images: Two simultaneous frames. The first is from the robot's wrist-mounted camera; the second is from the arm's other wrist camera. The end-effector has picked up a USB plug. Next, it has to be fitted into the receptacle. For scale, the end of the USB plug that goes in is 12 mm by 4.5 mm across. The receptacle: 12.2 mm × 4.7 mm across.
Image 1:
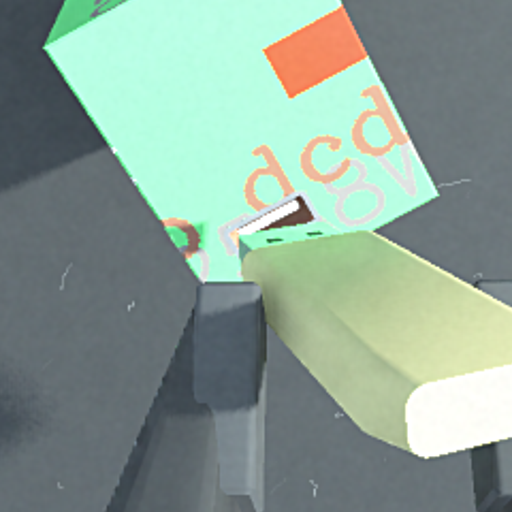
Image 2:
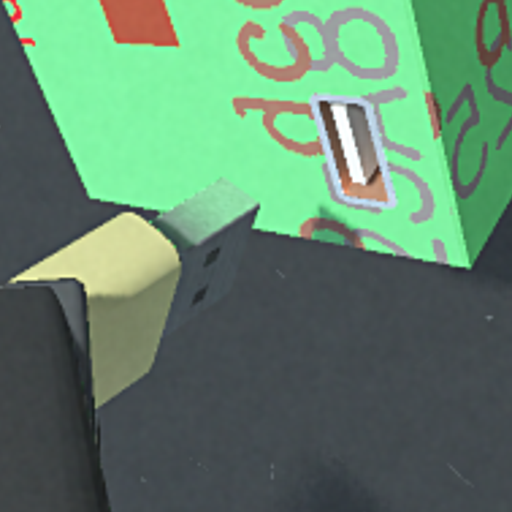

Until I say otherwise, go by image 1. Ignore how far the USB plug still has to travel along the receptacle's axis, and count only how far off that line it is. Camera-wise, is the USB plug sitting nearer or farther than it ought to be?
nearer
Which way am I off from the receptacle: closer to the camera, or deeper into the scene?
Closer to the camera.
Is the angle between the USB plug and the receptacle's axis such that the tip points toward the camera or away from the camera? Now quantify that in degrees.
Away, 11°
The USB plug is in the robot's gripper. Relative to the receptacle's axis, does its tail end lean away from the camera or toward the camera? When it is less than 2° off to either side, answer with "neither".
Toward
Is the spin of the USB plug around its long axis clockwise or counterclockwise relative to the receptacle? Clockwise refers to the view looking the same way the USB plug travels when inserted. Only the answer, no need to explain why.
Clockwise
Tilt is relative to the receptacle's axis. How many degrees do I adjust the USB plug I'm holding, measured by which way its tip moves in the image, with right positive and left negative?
13°
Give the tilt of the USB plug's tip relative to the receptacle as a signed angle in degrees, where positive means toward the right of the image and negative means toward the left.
-13°
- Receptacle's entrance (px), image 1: (272, 226)
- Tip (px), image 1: (282, 244)
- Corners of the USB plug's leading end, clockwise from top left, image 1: (236, 234), (324, 220), (327, 253), (240, 268)
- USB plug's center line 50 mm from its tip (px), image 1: (467, 386)
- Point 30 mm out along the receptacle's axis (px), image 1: (300, 338)
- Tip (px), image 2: (227, 235)
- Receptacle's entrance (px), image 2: (353, 152)
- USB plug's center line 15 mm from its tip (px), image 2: (114, 308)
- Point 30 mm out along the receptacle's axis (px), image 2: (197, 375)
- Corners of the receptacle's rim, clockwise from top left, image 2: (317, 100), (363, 104), (389, 202), (344, 195)
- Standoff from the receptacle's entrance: 15.6 mm
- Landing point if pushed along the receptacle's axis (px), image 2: (305, 130)
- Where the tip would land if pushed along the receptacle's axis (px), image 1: (269, 195)
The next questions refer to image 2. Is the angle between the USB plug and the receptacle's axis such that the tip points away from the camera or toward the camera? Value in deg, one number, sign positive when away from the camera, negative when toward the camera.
8
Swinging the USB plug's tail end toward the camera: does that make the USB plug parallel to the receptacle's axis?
No
